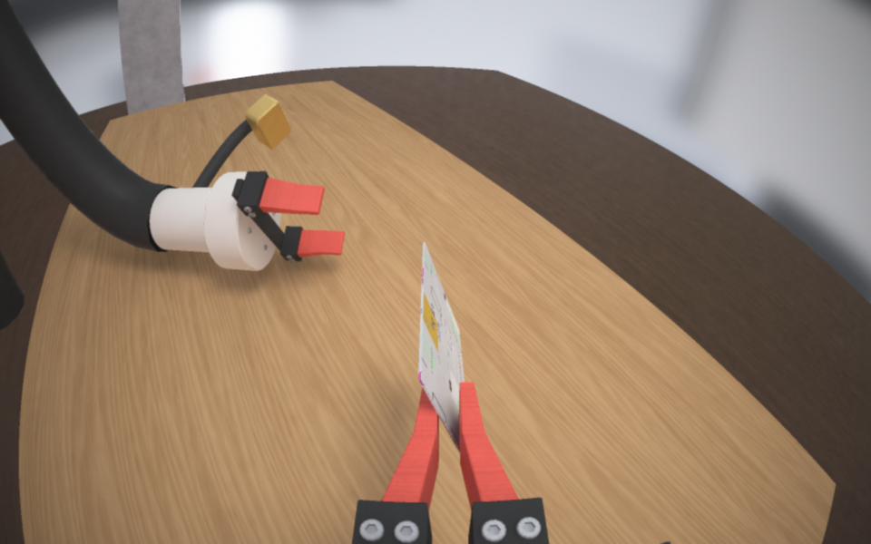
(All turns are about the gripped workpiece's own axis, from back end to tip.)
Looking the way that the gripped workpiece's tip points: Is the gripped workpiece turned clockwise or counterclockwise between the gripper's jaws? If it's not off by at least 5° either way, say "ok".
counterclockwise
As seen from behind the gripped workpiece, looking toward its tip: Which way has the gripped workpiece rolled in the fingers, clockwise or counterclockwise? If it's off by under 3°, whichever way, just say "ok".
counterclockwise
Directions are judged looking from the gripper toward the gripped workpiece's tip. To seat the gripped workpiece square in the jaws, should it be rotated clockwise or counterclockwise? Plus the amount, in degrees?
clockwise, 17°
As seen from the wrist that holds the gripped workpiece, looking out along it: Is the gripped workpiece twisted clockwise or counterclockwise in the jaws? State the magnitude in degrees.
counterclockwise, 17°
